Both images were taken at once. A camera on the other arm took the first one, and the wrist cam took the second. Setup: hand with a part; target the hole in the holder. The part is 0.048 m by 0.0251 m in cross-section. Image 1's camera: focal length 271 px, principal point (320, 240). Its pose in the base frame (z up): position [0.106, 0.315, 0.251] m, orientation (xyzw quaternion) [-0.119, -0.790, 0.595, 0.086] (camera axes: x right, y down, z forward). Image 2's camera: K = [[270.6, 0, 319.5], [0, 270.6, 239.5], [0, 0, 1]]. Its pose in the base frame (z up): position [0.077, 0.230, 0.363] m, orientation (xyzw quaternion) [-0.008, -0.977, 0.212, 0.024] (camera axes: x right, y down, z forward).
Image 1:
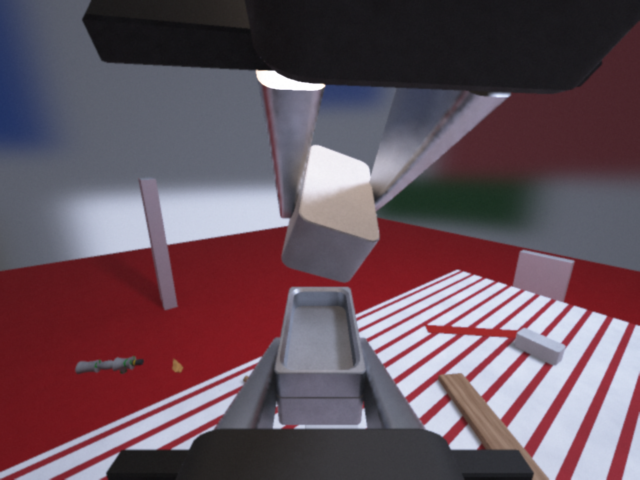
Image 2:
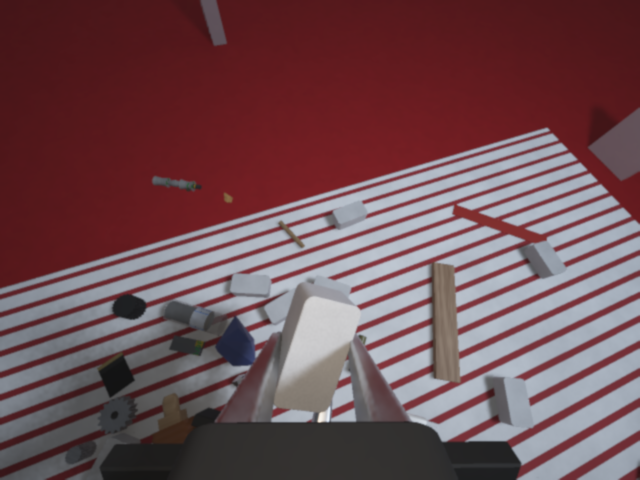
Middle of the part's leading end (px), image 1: (320, 228)
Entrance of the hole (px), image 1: (319, 320)
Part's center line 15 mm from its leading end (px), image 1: (334, 198)
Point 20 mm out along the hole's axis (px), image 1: (319, 280)
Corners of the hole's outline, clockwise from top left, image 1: (294, 289), (345, 289), (357, 366), (282, 366)
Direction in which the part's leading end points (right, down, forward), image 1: [-0.34, 0.67, 0.66]
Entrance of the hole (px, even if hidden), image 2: (306, 339)
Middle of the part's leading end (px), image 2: (307, 333)
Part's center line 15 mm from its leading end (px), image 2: (314, 349)
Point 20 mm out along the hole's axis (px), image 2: (306, 340)
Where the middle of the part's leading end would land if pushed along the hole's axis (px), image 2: (309, 332)
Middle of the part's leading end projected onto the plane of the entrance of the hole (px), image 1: (320, 314)
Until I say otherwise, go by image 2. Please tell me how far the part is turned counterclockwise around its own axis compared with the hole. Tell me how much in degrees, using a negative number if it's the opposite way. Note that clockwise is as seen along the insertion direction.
1
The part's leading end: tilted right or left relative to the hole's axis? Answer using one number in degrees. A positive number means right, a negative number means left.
-13
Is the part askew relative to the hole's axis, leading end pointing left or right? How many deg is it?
13° left
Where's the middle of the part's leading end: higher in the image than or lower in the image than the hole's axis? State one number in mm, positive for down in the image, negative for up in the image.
-4.2
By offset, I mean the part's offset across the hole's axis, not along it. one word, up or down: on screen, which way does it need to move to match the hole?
down
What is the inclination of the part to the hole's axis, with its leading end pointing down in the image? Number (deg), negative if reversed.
-26
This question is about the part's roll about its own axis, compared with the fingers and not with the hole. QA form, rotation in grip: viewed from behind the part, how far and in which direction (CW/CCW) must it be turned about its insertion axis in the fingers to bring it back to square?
18° CCW
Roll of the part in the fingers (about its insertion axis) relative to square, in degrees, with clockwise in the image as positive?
18°
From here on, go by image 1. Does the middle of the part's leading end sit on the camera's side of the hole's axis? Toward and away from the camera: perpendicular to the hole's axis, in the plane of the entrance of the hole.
No
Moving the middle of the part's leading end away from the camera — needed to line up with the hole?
No
